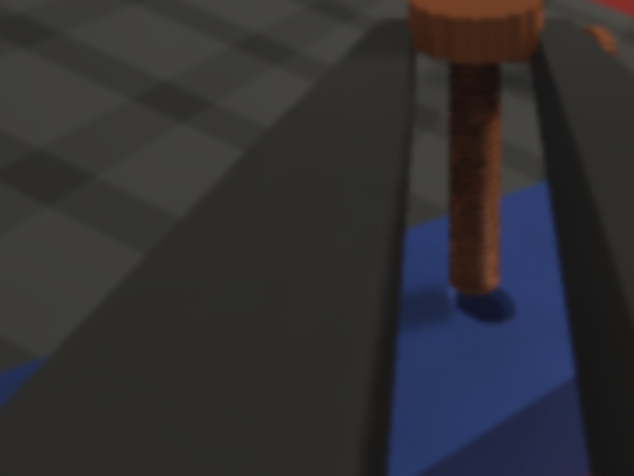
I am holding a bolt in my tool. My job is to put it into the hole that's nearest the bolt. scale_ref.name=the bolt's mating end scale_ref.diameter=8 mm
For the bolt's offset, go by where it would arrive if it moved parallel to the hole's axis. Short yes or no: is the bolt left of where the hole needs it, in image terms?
Yes
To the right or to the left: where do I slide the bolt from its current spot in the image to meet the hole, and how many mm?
To the right, 2 mm
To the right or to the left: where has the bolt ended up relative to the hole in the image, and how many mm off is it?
To the left, 2 mm
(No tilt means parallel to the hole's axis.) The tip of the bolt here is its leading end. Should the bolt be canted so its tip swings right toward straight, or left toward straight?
Left
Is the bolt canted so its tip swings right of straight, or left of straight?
Right
